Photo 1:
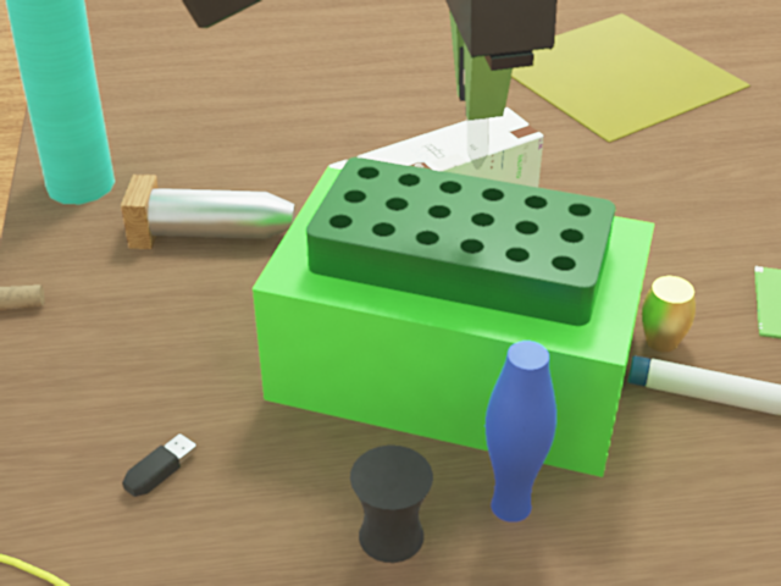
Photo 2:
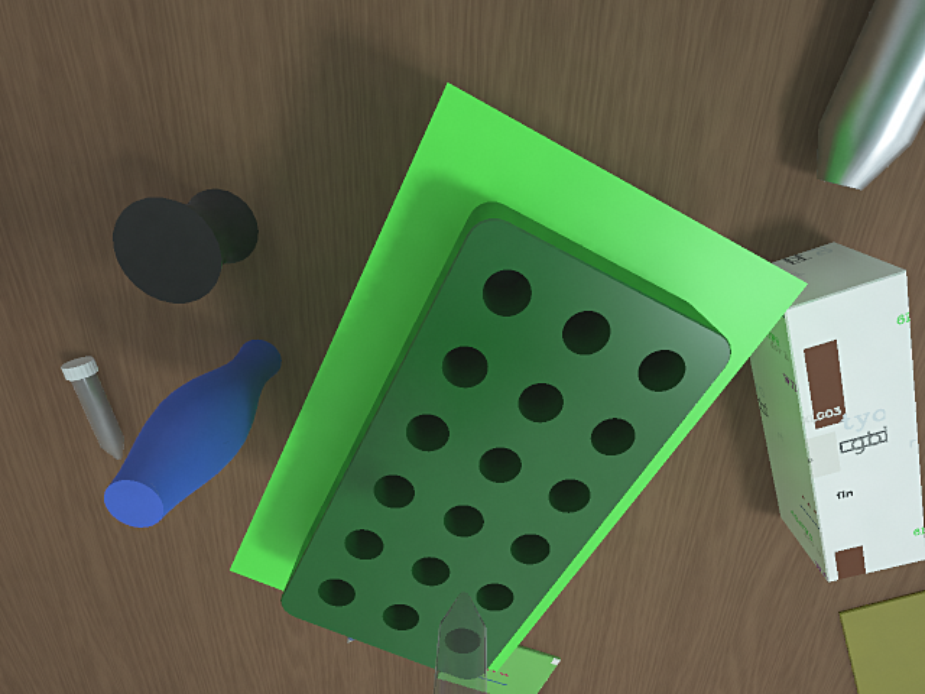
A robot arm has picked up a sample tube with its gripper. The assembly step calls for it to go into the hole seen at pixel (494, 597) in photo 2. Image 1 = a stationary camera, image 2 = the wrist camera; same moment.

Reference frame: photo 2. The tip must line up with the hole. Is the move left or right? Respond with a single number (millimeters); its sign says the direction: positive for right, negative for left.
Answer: 8.4
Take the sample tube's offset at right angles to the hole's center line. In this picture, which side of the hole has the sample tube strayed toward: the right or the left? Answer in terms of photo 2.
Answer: It has strayed toward the left.
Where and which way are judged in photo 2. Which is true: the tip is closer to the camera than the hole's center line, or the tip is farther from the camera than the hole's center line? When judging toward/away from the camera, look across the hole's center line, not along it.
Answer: Closer
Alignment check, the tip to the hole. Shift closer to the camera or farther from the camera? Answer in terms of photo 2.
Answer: Farther
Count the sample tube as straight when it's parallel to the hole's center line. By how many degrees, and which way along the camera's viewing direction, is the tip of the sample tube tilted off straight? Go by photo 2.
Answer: 3° away from the camera
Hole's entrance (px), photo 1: [535, 202]
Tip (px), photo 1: [477, 168]
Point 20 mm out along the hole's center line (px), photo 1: [539, 169]
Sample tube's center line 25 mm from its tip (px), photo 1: [478, 123]
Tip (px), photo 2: [464, 596]
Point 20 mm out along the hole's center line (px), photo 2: [496, 655]
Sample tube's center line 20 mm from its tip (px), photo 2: [460, 671]
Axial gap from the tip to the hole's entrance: 30.7 mm
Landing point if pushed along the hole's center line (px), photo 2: [467, 510]
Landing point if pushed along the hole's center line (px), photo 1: [474, 219]
